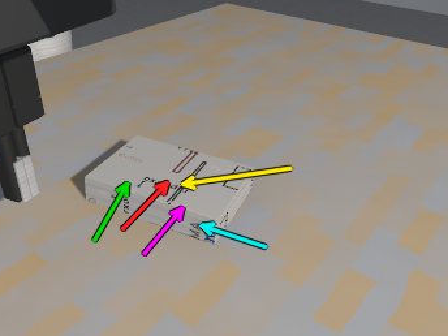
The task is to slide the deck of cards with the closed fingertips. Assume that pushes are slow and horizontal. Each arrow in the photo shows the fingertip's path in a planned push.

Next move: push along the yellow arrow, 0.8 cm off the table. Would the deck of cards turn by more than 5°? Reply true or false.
true
